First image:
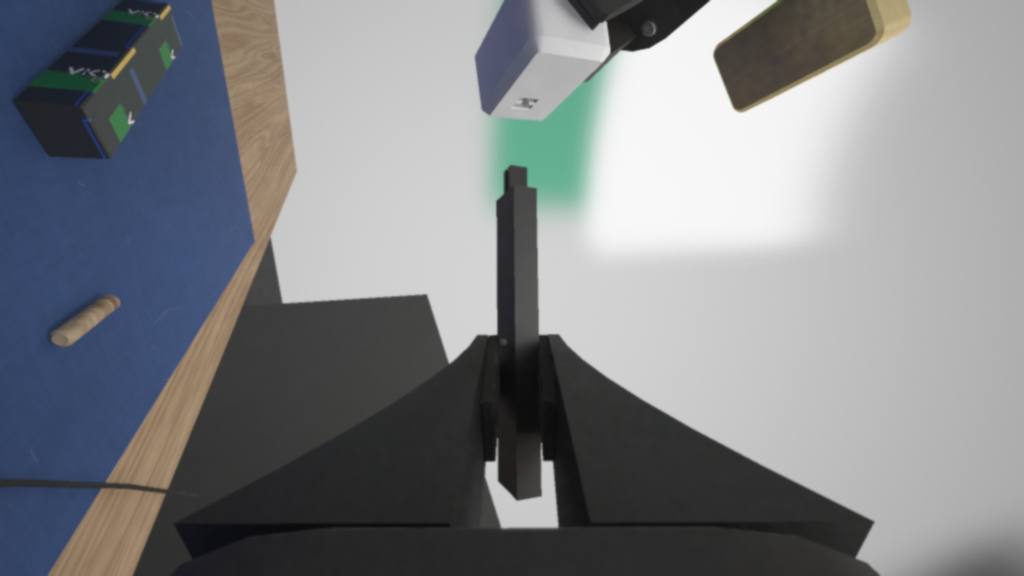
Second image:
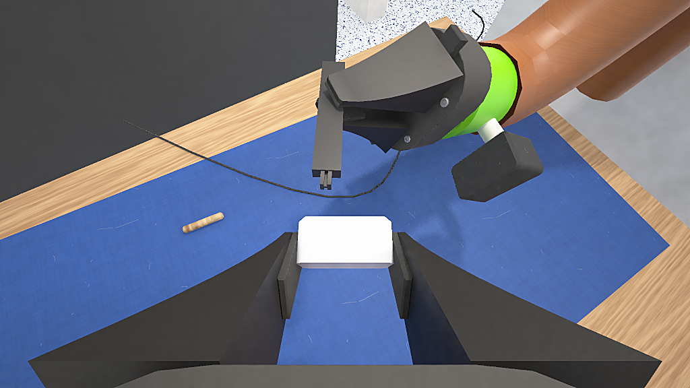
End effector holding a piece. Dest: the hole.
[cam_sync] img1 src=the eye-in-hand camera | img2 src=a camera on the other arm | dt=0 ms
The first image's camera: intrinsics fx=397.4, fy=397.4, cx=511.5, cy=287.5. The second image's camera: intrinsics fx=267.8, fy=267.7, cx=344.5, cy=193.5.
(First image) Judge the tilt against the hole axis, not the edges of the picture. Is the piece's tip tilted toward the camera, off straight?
No.

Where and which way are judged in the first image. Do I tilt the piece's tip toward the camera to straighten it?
Yes.

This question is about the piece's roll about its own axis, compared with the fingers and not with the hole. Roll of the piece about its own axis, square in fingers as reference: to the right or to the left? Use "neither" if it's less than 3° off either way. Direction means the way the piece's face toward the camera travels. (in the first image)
right

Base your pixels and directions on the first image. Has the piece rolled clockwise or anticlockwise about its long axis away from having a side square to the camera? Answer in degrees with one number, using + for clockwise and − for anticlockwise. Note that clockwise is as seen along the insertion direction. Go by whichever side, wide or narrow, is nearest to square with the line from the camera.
+23

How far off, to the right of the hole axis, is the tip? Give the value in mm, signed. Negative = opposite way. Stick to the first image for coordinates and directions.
-4.6

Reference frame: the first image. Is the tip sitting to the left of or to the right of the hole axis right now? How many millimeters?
4.6 mm left
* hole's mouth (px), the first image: (524, 103)
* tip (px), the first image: (515, 169)
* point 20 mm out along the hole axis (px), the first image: (535, 180)
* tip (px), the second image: (325, 187)
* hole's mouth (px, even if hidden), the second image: (329, 222)
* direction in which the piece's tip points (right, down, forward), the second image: [-0.02, 0.88, -0.48]
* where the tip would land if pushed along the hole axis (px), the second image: (324, 225)
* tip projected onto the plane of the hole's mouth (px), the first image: (506, 106)
